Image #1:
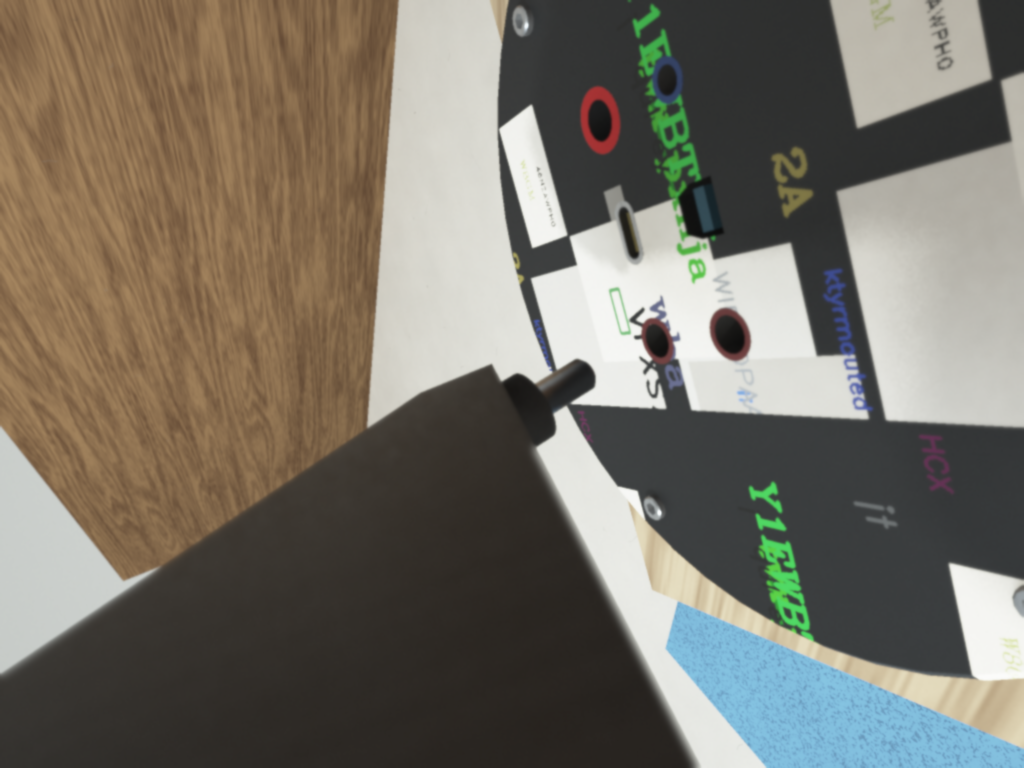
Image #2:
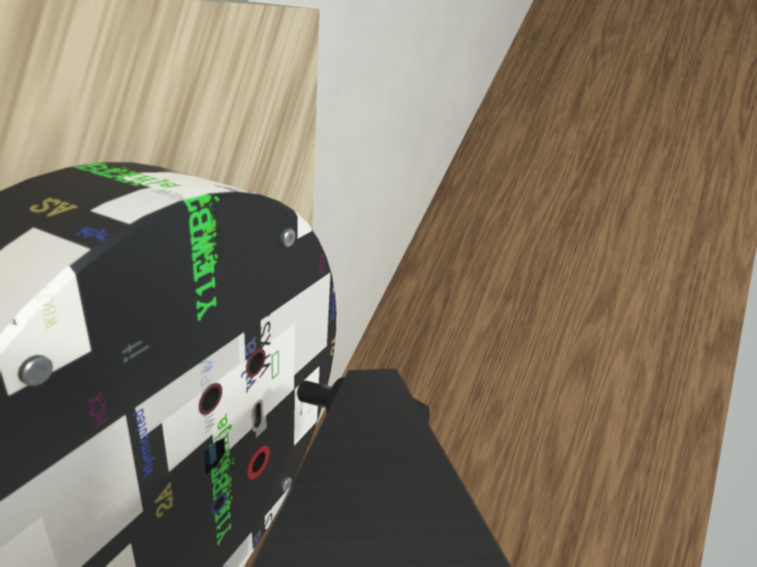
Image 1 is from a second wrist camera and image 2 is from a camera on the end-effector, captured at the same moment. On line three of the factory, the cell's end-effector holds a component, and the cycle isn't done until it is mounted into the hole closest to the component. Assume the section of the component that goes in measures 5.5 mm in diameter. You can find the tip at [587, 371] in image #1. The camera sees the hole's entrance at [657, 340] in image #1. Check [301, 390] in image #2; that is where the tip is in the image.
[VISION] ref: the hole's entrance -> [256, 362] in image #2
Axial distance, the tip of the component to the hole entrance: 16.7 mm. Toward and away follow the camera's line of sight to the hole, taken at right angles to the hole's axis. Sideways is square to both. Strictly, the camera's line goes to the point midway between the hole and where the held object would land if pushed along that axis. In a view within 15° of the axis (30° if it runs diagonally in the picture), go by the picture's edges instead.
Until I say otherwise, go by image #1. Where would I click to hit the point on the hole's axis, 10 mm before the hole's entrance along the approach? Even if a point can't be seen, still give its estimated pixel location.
[610, 358]
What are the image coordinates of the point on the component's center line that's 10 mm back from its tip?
[538, 402]
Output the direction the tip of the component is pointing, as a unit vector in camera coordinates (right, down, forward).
[0.80, -0.47, 0.38]
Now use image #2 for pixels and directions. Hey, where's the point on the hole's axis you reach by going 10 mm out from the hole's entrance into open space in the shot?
[286, 375]
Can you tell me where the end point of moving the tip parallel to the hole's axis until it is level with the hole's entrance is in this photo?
[248, 367]
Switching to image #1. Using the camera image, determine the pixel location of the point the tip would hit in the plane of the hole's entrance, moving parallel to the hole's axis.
[668, 341]
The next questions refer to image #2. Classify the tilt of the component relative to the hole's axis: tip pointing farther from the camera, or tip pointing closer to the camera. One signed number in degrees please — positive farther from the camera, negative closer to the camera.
7
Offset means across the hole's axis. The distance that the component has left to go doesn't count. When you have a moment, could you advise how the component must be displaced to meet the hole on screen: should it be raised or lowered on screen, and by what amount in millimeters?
Raised, 2.0 mm
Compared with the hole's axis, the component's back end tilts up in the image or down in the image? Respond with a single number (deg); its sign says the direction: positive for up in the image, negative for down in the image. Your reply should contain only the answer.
8
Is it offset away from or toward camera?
Toward
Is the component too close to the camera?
Yes.
